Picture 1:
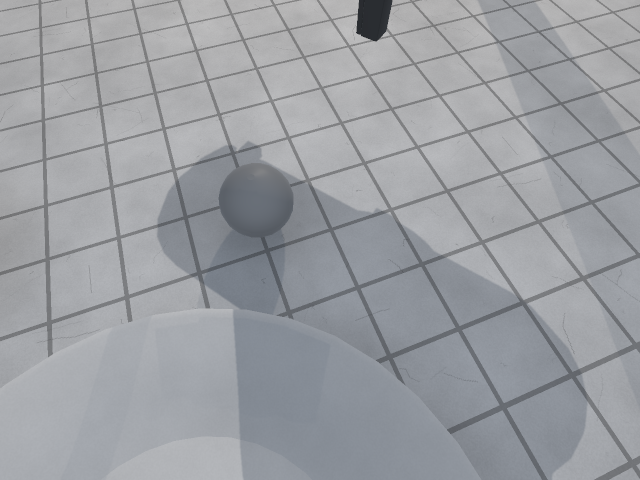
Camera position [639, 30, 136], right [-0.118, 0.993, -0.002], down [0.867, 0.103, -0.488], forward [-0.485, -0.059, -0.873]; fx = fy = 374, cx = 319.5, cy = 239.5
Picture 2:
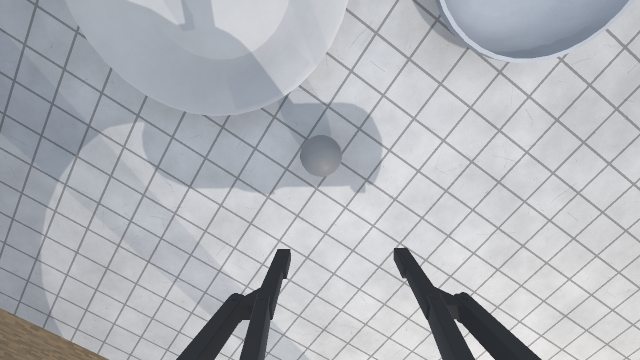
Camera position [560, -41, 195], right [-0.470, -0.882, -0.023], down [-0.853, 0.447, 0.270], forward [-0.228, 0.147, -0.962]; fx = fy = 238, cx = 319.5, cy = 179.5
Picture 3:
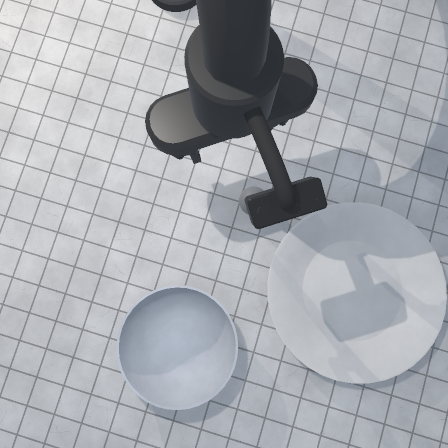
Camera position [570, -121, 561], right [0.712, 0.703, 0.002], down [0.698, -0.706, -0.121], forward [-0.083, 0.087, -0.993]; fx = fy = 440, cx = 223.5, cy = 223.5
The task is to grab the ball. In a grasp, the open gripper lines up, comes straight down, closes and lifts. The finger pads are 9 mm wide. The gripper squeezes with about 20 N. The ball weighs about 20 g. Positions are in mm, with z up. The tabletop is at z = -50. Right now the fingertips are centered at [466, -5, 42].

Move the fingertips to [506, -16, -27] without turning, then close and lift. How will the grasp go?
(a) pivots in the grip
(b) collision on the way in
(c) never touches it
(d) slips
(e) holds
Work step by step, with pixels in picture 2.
Open fingertips: [289, 176] and [367, 175]
Their height above the table: 23 mm
Way in: clear.
The fingers overlap it by 10 mm from their tips.
Width at the pads: 37 mm
Once gripped, the pads press on it about 20° from head-on.
Weight: about 20 g
Center of mass: [321, 156], 17 mm horizontally from the middle of where it's gripped
The pads can hold that.
Answer: e

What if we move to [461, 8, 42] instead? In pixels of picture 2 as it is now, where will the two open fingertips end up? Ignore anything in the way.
[278, 266] and [379, 265]

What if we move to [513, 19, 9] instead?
[243, 200] and [333, 198]

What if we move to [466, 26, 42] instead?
[255, 270] and [354, 270]

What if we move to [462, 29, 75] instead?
[239, 312] and [359, 311]
